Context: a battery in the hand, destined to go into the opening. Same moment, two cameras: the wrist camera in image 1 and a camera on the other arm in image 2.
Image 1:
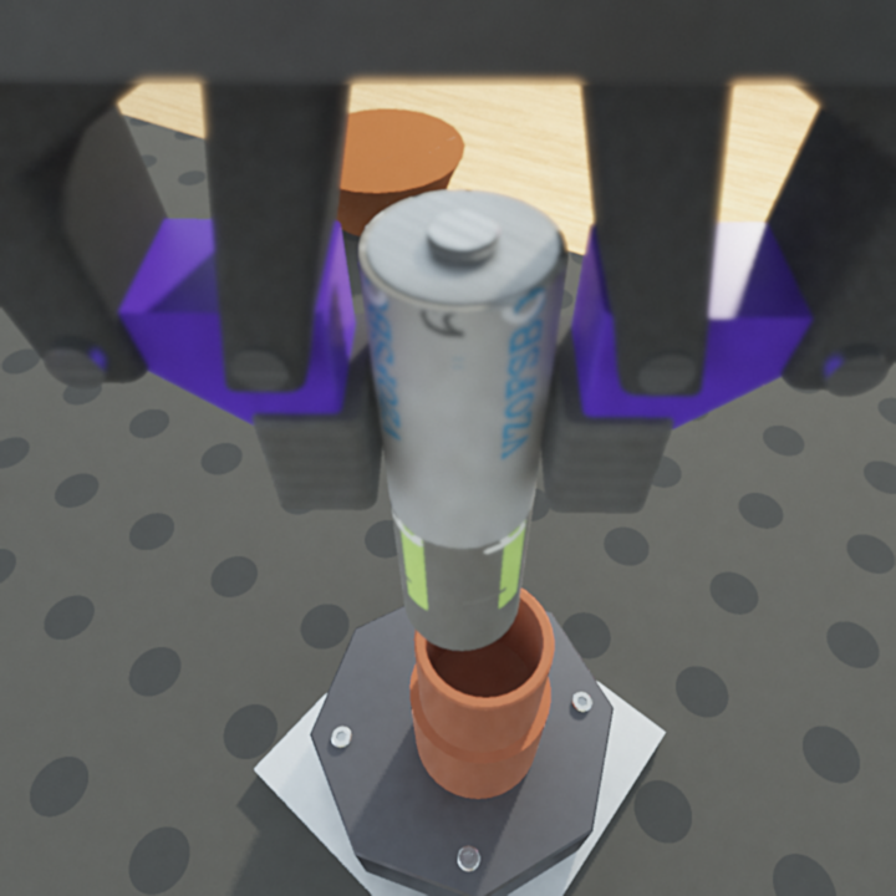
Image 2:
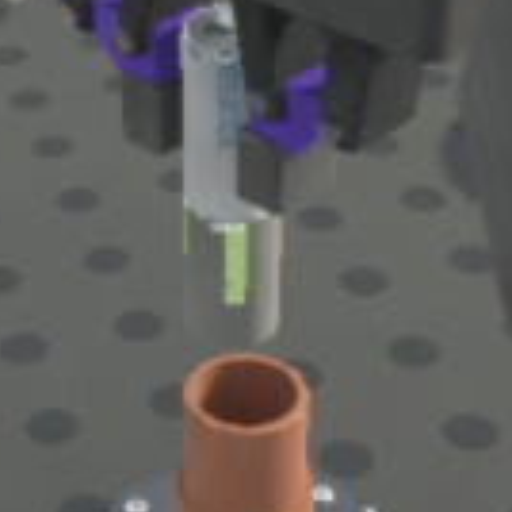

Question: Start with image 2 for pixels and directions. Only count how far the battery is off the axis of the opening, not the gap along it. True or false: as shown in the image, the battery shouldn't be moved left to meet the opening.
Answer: True

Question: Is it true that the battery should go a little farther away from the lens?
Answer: No
